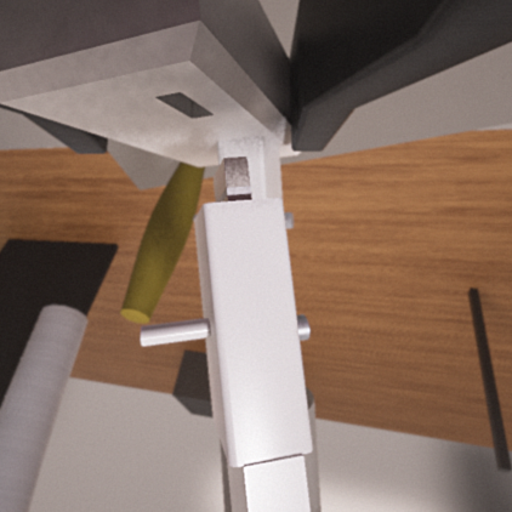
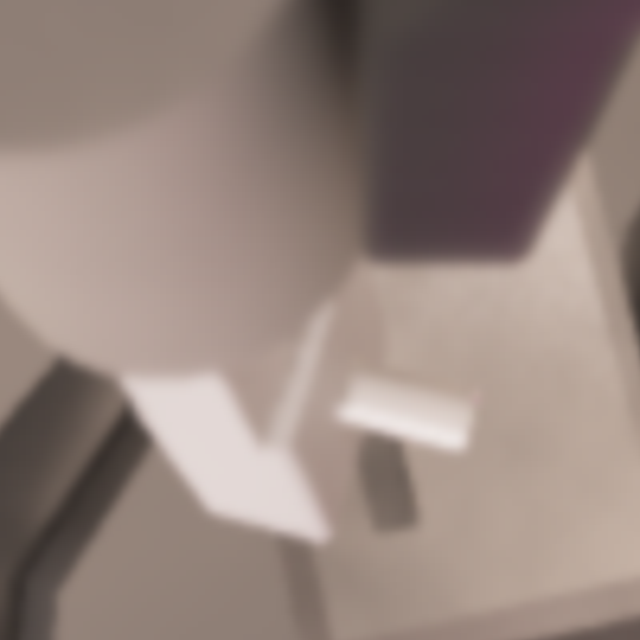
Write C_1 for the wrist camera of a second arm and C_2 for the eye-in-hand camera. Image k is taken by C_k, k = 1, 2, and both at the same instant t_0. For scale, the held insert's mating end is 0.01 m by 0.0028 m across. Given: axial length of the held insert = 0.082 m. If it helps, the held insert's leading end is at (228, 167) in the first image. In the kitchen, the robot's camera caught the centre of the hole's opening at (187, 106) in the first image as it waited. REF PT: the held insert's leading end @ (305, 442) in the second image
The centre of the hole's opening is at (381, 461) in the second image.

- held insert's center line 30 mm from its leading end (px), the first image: (255, 415)
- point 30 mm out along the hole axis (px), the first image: (200, 336)
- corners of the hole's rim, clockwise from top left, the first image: (154, 97), (180, 91), (214, 115), (192, 118)
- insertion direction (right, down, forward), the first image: [-0.06, -1.00, 0.03]
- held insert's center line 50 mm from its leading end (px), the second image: (196, 192)
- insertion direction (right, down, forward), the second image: [0.06, 0.19, 0.98]
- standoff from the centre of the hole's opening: 9 mm
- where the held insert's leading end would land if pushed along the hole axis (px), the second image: (311, 478)
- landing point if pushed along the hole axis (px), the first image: (224, 99)

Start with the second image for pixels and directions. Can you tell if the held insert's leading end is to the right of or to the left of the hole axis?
left

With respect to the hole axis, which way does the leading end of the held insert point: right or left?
right

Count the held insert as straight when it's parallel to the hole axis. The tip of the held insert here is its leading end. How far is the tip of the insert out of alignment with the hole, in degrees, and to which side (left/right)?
4 degrees, right

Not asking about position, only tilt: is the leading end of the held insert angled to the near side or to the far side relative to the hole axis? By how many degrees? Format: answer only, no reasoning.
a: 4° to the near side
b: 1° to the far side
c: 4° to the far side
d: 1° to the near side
c

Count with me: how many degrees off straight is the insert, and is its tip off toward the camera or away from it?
4 degrees, away from the camera.

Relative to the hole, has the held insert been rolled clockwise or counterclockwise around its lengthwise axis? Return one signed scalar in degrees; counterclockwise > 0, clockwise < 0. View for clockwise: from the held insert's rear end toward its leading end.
-29

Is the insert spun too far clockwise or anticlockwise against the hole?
clockwise

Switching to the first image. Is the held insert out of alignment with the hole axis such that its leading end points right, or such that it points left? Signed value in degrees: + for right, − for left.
-2
